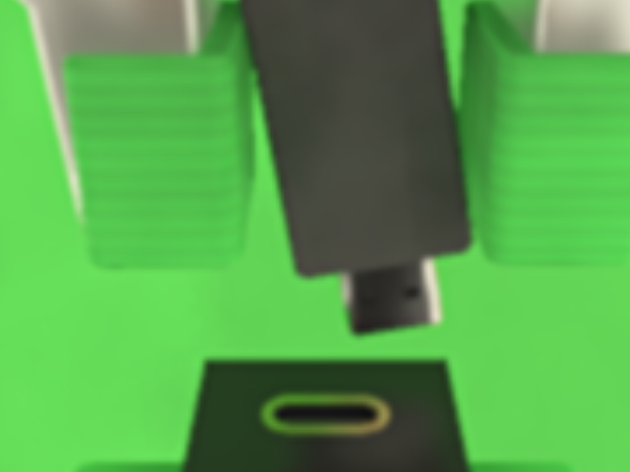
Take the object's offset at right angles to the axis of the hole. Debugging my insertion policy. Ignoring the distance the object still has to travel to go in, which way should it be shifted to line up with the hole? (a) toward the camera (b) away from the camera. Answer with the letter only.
a
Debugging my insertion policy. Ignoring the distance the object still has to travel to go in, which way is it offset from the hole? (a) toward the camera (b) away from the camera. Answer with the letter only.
b
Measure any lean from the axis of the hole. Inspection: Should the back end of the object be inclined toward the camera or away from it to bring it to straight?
The back end should be inclined 7° toward the camera.
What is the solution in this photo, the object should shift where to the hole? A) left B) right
A
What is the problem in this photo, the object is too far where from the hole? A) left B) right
B
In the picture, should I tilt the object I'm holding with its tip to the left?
Yes
